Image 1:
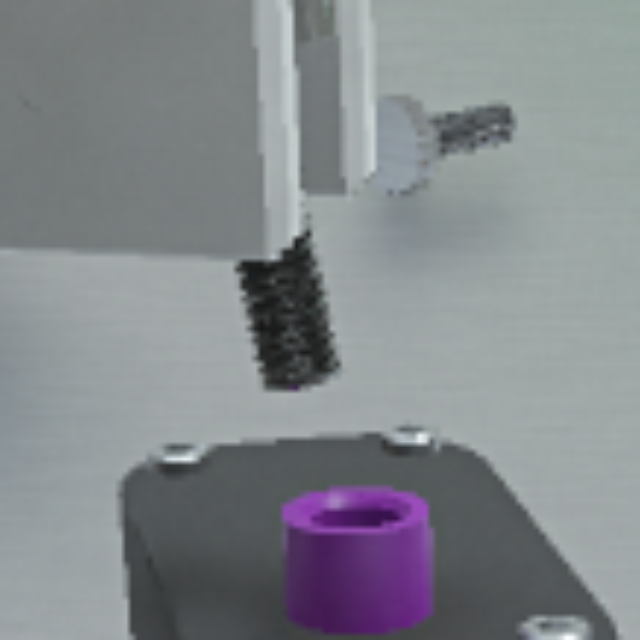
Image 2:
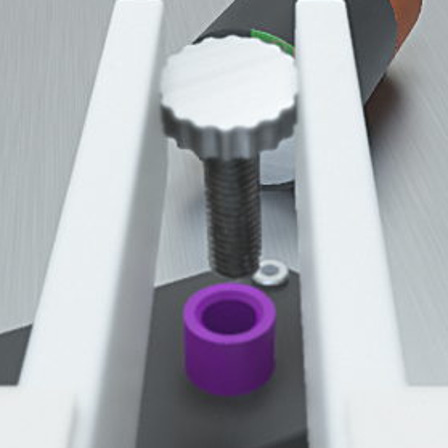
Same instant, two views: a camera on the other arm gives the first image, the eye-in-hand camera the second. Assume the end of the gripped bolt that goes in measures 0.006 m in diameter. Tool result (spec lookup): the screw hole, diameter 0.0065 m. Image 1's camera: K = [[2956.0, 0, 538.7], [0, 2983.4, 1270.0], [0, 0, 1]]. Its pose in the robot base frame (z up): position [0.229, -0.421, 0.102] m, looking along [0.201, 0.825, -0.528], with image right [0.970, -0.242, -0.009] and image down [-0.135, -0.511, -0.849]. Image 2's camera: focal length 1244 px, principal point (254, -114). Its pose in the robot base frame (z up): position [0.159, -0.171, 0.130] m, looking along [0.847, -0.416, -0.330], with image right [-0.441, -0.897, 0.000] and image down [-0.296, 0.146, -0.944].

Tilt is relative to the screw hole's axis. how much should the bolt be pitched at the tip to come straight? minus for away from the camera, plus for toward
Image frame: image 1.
-4.0°

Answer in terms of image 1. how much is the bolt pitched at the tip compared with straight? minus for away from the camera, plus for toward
+4.0°
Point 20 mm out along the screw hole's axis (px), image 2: (228, 158)
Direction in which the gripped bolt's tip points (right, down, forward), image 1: [0.19, 0.86, 0.47]
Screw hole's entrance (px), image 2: (229, 312)
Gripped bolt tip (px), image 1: (302, 380)
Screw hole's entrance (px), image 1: (355, 510)
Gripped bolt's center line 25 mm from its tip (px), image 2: (229, 81)
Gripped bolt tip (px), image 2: (235, 262)
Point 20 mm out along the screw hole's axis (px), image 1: (342, 212)
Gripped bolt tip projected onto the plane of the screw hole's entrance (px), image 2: (235, 330)

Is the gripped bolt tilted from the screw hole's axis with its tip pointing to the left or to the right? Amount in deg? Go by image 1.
Right, 10.0 degrees

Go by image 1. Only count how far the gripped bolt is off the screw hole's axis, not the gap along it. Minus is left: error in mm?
-3 mm
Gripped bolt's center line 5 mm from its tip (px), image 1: (285, 305)
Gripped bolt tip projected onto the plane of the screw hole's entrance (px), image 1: (309, 511)
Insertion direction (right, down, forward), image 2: [0.00, 0.94, 0.33]
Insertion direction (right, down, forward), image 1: [0.01, 0.85, 0.53]

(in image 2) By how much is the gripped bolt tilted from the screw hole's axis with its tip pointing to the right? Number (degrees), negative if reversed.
1.2
